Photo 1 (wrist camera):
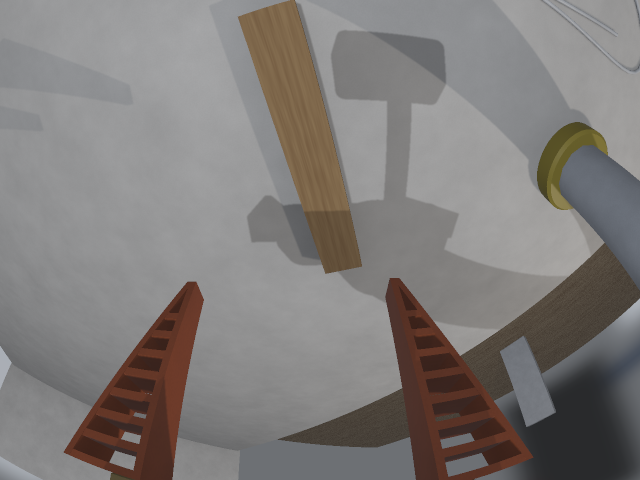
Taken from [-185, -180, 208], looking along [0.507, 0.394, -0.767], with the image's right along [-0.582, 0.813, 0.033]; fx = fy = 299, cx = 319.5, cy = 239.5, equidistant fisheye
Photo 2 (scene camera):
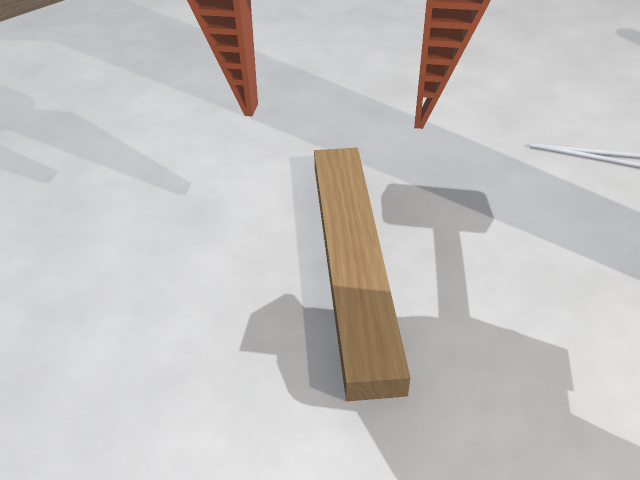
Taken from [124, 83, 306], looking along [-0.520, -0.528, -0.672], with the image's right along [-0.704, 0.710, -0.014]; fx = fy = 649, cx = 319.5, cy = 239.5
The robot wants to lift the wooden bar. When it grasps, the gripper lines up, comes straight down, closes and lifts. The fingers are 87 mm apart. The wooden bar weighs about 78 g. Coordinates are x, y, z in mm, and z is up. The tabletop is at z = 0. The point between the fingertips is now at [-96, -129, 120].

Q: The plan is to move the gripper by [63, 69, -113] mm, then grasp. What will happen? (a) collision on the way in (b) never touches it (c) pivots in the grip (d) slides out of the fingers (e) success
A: e

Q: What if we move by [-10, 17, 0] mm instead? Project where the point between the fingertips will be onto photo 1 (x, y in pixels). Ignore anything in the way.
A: [336, 292]

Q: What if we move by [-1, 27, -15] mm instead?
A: [337, 286]
